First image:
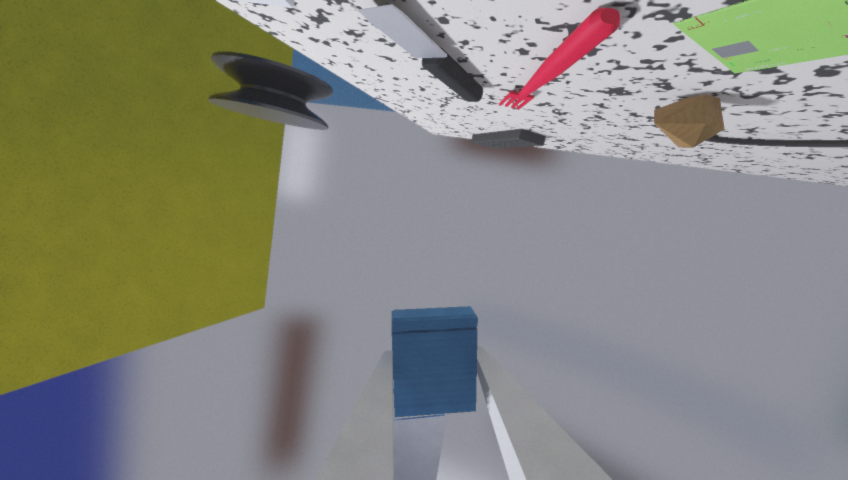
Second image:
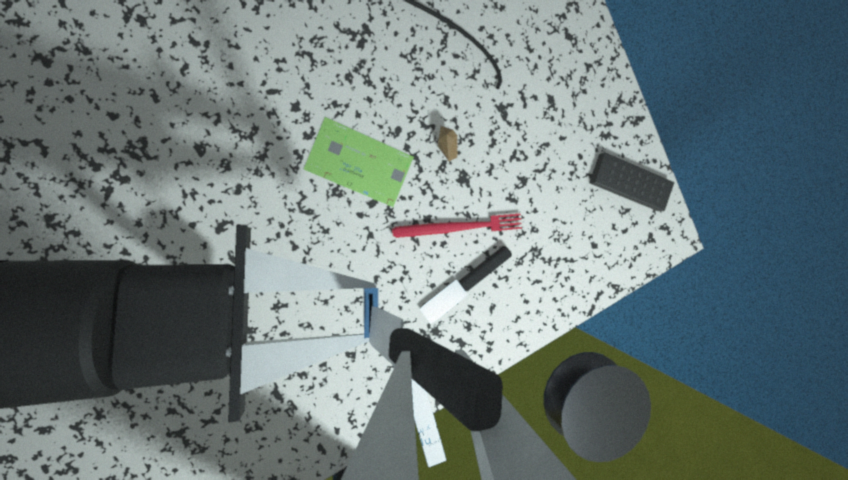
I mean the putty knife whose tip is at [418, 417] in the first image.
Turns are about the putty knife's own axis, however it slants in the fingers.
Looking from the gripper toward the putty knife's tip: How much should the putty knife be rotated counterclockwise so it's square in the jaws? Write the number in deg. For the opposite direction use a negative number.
+6
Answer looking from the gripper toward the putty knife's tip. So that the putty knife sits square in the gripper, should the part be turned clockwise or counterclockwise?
Counterclockwise
